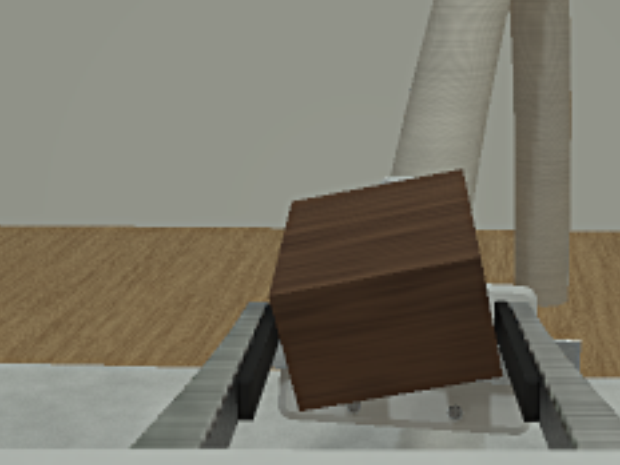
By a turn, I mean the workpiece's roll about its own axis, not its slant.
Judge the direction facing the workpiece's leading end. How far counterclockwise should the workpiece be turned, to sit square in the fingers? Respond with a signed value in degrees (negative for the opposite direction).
11

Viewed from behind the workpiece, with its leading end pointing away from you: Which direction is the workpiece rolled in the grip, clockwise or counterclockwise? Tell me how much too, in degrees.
Counterclockwise, 11 degrees
